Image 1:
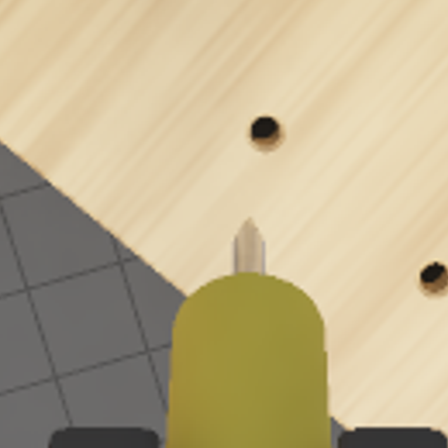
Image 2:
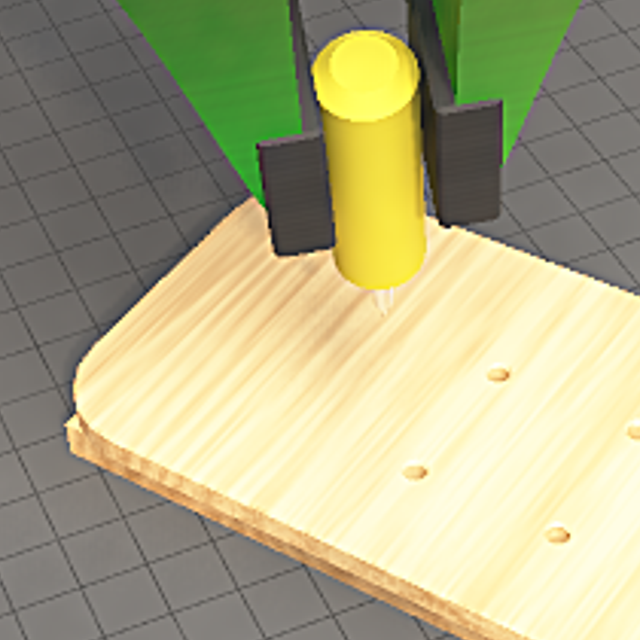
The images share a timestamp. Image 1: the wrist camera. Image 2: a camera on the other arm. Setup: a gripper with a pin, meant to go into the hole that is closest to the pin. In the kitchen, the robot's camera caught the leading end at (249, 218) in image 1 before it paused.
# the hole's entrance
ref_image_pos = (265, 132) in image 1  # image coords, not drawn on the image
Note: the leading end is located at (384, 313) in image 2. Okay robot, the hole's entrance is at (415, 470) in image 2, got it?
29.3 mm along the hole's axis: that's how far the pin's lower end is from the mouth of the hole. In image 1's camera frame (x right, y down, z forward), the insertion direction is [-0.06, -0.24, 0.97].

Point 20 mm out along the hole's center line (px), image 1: (283, 177)
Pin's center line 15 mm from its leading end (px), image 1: (249, 330)
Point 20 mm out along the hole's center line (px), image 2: (412, 359)
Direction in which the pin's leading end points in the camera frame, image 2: [0.10, 0.41, 0.91]
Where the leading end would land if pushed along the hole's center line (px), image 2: (391, 480)
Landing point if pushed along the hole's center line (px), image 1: (228, 145)

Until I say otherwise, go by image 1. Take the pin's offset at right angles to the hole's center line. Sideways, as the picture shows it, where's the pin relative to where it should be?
Too far left

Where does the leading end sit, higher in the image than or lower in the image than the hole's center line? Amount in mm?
1.2 mm lower

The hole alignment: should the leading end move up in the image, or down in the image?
Up

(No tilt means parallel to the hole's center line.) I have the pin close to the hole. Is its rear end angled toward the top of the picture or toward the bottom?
Bottom

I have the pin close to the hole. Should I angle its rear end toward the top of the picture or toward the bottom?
Top

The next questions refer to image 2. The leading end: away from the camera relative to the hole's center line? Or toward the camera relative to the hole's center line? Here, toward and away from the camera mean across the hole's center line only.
Toward
